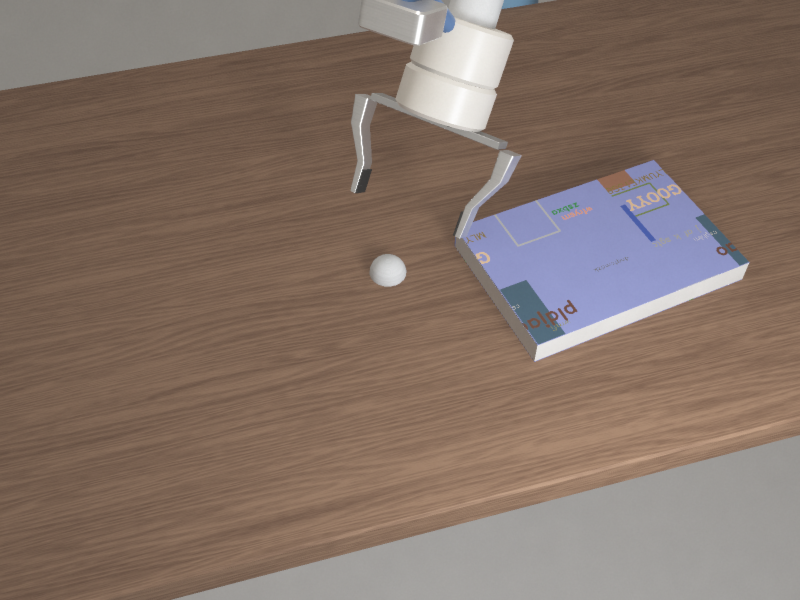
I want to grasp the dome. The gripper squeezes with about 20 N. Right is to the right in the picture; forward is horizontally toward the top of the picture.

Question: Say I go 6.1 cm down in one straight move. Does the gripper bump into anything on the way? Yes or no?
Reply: Yes
